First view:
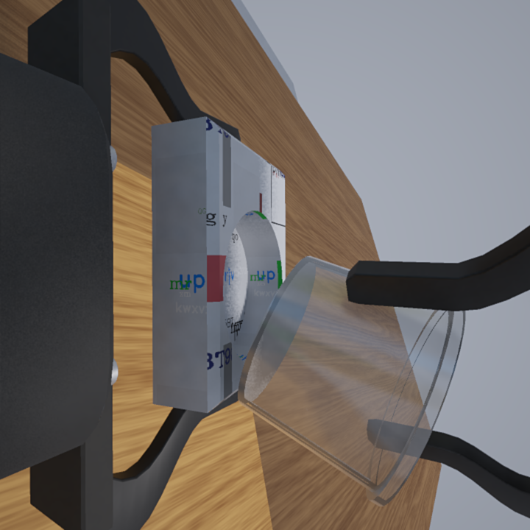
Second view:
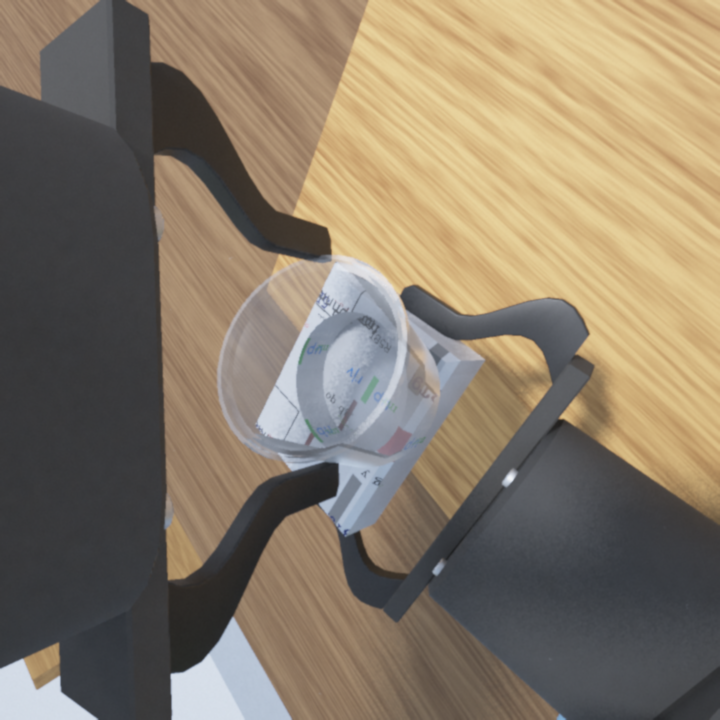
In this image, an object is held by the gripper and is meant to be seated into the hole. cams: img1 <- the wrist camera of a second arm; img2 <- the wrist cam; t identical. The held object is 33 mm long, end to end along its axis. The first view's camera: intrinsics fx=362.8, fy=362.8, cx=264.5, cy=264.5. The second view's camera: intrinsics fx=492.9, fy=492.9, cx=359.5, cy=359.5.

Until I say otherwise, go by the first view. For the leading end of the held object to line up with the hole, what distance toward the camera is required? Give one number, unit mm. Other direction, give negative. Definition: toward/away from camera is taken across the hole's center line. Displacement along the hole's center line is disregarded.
-13.8
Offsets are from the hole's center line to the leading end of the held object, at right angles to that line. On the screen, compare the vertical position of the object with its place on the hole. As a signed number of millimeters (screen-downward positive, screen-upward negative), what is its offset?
+11.0 mm
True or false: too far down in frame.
True
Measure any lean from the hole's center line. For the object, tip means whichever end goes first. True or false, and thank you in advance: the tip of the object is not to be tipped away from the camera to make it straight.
False
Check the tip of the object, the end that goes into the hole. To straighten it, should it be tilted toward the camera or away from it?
Away from it
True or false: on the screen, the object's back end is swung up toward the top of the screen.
False
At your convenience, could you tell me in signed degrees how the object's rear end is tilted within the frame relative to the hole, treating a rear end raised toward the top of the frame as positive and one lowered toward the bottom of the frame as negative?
-22°
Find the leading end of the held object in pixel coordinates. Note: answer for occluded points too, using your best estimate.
(279, 329)
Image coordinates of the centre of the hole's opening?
(258, 286)
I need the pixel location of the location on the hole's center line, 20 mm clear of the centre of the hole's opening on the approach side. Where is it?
(326, 287)
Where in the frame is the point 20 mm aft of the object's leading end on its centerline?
(359, 368)
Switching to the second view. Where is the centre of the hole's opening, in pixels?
(346, 384)
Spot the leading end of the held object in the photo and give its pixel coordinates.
(369, 393)
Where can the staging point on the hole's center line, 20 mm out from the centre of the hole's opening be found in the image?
(298, 387)
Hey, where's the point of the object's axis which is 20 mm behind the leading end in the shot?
(333, 370)
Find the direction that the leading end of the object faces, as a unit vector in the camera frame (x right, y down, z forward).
[0.42, 0.32, 0.85]
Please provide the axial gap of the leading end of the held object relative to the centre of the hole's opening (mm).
11.7
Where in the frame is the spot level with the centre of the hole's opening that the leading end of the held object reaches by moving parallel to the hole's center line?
(394, 391)
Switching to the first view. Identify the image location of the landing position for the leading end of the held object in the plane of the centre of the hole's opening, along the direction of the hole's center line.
(235, 326)
